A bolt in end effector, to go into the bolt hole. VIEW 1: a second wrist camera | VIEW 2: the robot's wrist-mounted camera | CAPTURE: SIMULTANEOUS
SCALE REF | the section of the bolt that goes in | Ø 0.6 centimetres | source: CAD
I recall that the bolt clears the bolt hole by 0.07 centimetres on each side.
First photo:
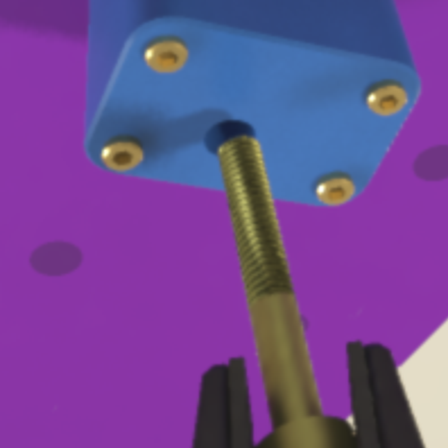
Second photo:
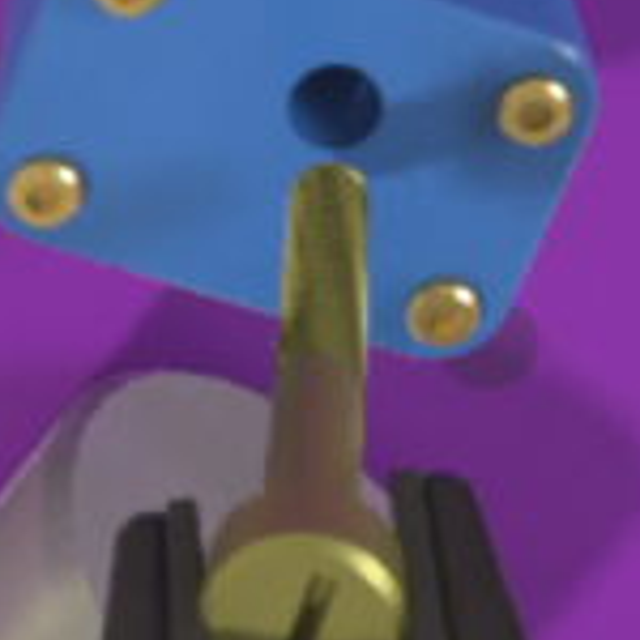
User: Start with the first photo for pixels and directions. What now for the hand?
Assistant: Swing the bolt's rear end 4.7° to the left and 5.2° nearer to the camera, pivoting on its leading end. Shift the bolt 0.10 cm to the left and 0.37 cm further from the camera. Then guide it straight in.
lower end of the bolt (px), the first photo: [238, 149]
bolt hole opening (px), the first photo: [230, 138]
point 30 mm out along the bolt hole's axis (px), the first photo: [252, 338]
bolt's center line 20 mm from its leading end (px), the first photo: [268, 288]
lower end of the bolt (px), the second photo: [329, 196]
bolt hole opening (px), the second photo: [335, 107]
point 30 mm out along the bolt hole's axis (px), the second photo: [363, 394]
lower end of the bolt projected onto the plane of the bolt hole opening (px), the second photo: [325, 151]
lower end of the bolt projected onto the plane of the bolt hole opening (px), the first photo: [235, 118]

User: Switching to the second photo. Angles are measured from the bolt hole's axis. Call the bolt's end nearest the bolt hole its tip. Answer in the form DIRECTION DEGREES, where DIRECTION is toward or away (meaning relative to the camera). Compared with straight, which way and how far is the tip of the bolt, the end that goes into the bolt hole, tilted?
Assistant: away 5.2

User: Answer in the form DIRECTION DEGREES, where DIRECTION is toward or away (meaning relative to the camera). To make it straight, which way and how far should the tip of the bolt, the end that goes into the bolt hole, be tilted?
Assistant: toward 5.2
